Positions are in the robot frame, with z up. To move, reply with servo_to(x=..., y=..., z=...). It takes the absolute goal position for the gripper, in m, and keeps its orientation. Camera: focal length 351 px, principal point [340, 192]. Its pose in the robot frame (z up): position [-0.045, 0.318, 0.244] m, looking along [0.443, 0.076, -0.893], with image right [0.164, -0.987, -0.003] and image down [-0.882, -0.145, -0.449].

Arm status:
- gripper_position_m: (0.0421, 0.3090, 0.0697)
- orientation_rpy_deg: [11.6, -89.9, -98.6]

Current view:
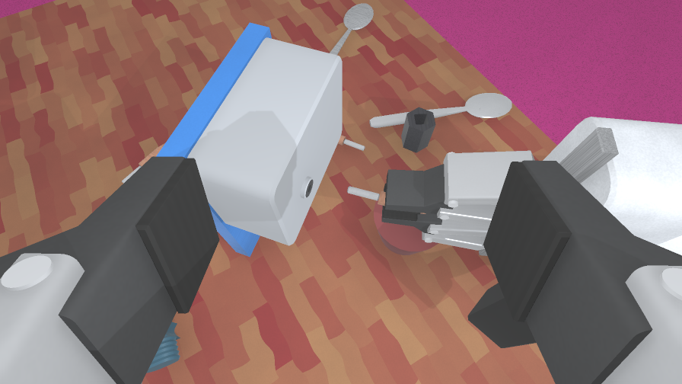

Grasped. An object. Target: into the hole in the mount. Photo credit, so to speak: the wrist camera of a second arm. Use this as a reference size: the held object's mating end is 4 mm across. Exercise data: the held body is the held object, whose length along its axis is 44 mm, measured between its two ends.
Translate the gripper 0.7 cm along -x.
servo_to(x=0.0351, y=0.3090, z=0.0697)
